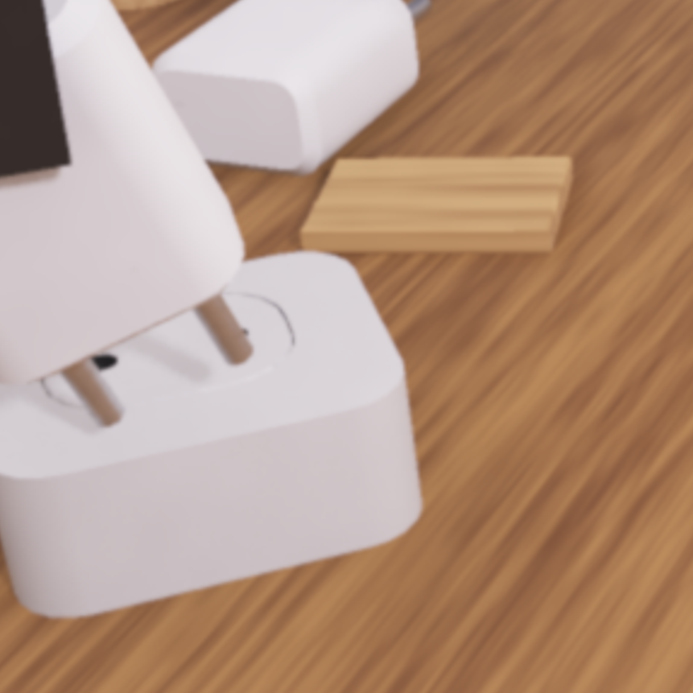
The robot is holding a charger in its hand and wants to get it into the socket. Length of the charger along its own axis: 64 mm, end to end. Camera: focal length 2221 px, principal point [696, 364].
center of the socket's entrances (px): [166, 348]
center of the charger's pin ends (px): [176, 386]
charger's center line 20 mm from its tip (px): [109, 287]
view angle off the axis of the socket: 62°
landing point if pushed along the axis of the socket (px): [186, 436]
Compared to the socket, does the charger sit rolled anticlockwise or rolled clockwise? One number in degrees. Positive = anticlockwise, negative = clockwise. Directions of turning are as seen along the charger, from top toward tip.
-2
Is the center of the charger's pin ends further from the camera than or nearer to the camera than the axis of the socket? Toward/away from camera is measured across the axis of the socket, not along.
nearer
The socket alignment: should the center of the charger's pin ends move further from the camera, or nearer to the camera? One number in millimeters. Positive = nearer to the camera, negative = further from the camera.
-26
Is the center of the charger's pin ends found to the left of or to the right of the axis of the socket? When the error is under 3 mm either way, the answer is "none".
none
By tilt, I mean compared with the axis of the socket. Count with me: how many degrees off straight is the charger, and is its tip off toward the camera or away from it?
13 degrees, away from the camera.
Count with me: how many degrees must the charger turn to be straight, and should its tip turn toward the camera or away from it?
13 degrees, toward the camera.
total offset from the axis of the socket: 26 mm
